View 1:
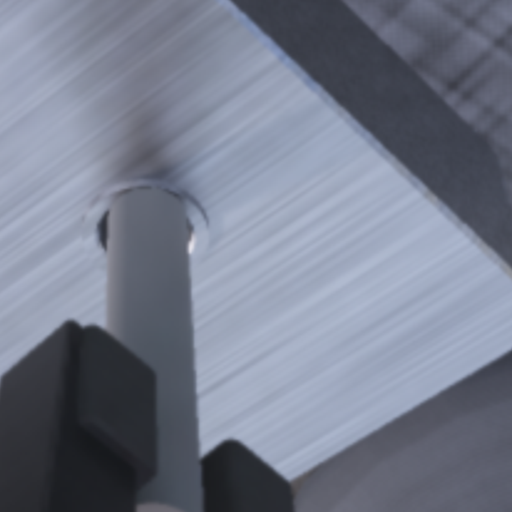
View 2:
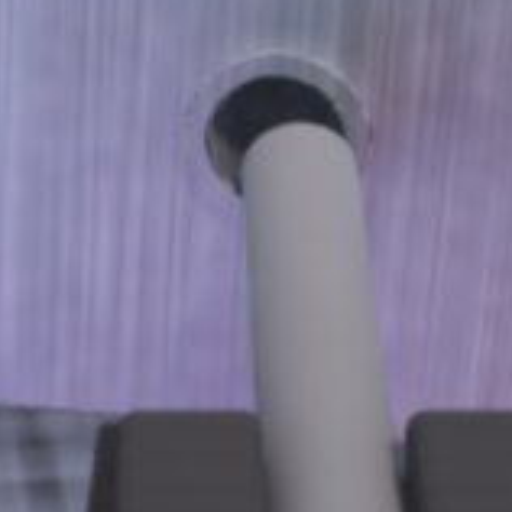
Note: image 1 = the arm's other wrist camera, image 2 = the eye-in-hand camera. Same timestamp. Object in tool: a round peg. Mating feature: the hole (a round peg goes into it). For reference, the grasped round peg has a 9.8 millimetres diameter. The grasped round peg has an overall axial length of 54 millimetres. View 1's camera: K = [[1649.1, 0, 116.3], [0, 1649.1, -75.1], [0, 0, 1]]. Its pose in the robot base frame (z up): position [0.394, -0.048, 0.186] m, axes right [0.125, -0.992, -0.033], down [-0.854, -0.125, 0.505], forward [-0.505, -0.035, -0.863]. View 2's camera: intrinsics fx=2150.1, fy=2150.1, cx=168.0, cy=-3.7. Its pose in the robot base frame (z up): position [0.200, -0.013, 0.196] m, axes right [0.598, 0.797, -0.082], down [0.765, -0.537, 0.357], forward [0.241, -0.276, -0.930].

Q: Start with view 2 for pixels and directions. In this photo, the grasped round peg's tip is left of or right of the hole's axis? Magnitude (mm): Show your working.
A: Tip at (298, 172), hole at (276, 141)
Gap along the axis ≈ 0.8 mm
Pushed straight in, it lands at (299, 168)
Its miss has a component of 24.2 px right
Scale that way ≈ 11.79 px/mm
Offset = 24.2 / 11.79 = 2.1 mm
Answer: right, 2.1 mm
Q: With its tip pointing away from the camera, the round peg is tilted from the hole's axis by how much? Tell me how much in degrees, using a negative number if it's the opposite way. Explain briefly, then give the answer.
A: If it were straight, the round peg would be seen about 26° from end-on
It's seen about 32° from end-on
Its tail end leans 32 - 26 = 6° away from the camera, so its tip points toward the camera
Answer: -6
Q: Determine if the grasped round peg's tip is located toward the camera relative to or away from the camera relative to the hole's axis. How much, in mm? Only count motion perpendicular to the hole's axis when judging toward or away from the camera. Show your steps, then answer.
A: View 2: tip at (298, 172), hole at (276, 141)
View 1: tip at (147, 221), hole at (145, 236)
Let g be the gap along the axis, d the offset away from view 2's camera, and s the offset to the right in view 2
s ≈ 2.1 mm
In view 2 it looks 2.5 mm out along the axis: 0.42 g + 0.91 d - 0.01 s = 2.5
In view 1 it looks -1.8 mm out along the axis: 0.66 g - 0.52 d - 0.54 s = -1.8
Solving: g = 0.9 mm, d = 2.4 mm
Answer: away, 2.4 mm
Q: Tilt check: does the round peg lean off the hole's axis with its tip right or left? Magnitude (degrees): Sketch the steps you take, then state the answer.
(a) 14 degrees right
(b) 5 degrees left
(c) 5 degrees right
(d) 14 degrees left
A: Tip at (298, 172)
30 mm back along its center line: (321, 394)
If it were straight, that would be at (288, 353)
The difference has a component of 36.1 px right
At about 13.91 px/mm, that's 36.1 / 13.91 = 2.6 mm
Its tail end leans asin(2.6 / 30) = 5° that way, so its tip points left
Answer: b
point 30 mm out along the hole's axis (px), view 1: (140, 422)
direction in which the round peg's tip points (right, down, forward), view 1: [0.01, -0.38, 0.93]
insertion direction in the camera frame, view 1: [0.03, -0.50, 0.86]
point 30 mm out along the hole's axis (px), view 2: (262, 316)
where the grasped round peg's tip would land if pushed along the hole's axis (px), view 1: (147, 217)
